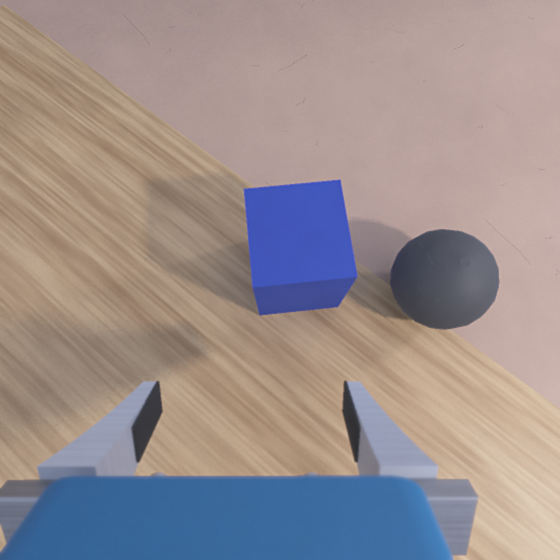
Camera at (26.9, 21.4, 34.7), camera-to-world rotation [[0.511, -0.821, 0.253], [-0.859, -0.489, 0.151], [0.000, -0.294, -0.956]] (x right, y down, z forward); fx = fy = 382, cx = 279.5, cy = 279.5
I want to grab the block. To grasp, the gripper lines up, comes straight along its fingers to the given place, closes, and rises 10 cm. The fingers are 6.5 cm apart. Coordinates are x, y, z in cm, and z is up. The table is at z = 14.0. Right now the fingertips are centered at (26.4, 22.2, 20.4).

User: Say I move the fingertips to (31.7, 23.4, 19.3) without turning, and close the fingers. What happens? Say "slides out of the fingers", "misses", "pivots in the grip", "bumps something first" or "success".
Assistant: success
